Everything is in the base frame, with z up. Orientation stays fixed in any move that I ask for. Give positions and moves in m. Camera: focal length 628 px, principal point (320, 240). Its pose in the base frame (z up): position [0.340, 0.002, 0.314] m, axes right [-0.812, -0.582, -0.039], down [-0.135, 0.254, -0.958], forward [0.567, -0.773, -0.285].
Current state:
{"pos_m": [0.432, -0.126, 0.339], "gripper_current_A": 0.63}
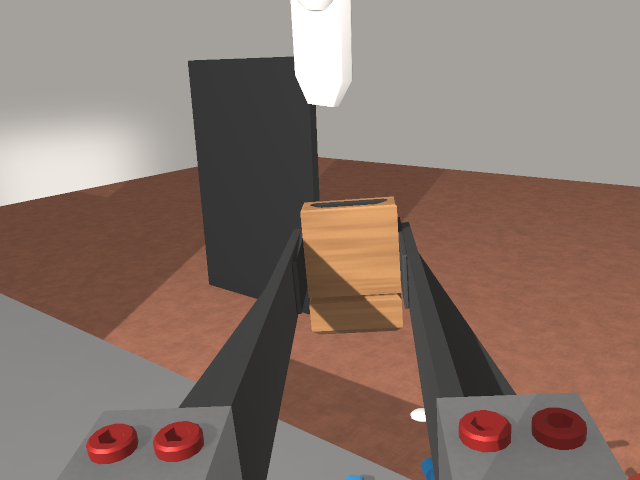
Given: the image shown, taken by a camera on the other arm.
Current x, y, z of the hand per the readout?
[0.432, -0.126, 0.339]
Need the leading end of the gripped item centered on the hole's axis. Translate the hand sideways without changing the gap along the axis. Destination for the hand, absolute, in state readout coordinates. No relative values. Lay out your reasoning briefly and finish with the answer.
Now at [0.432, -0.126, 0.339]
Move by [-0.005, -0.001, 0.000]
x: 0.432 - 0.005 = 0.427
y: -0.126 - 0.001 = -0.127
z: 0.339 + 0.000 = 0.339
Answer: [0.427, -0.127, 0.339]
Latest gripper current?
0.63 A
